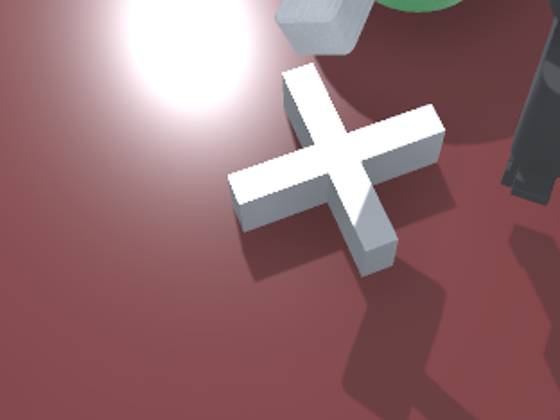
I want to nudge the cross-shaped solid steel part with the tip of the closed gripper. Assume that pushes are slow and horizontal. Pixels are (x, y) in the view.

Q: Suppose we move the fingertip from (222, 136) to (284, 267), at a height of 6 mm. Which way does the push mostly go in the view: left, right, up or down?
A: down

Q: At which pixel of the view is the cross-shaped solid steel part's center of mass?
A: (336, 168)

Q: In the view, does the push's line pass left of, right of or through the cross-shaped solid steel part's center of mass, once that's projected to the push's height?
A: Left of it

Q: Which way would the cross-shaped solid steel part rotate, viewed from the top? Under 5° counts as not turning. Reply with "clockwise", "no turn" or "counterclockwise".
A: counterclockwise
